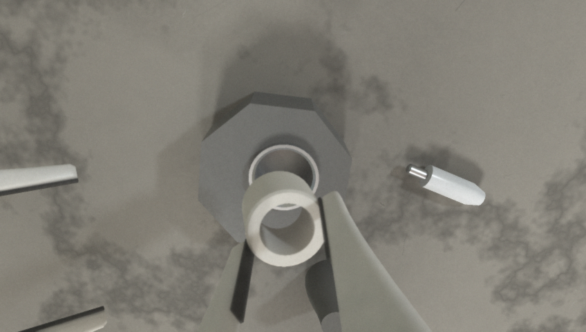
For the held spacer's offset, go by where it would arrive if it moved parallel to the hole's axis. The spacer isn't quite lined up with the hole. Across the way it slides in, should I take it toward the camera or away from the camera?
away
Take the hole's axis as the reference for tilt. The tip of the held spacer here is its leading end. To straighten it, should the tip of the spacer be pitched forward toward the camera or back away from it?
The tip should be pitched forward toward the camera.
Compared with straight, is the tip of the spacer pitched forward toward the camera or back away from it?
The tip is pitched back away from the camera.
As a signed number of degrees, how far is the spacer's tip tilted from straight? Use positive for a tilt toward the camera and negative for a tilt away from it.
-5°
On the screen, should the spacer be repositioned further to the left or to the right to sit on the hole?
It should be repositioned further to the right.
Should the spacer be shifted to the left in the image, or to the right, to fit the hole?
It should be shifted to the right.
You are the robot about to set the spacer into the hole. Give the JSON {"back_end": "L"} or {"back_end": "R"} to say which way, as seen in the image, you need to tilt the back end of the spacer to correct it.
{"back_end": "L"}
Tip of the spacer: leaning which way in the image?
Left
